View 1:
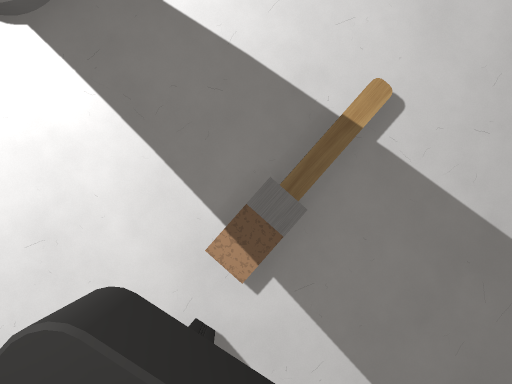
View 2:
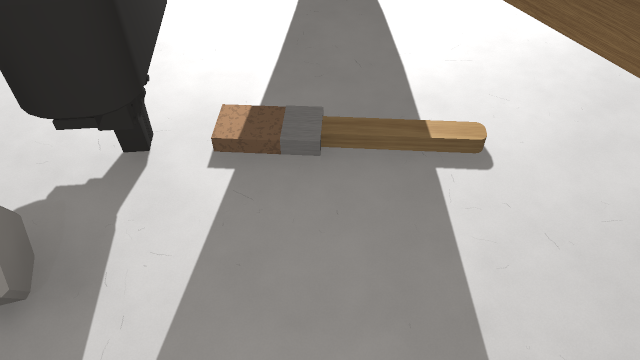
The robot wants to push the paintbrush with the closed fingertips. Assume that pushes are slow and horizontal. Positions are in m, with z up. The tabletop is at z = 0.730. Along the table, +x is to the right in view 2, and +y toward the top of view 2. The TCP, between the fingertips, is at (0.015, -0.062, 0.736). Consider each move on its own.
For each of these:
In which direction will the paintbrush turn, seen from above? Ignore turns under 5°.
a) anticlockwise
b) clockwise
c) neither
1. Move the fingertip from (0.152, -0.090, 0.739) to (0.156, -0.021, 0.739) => a
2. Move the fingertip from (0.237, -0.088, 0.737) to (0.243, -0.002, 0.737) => a
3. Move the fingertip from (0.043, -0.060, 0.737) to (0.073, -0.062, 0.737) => c
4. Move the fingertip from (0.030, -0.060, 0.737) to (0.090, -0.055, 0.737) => c
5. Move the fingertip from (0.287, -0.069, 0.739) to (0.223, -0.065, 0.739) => c
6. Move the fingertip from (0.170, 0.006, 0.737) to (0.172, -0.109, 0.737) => b
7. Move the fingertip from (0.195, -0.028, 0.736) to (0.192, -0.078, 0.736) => b
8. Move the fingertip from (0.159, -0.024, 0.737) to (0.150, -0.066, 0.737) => b
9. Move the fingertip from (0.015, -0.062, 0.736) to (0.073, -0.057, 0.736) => c
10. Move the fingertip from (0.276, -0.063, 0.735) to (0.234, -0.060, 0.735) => c
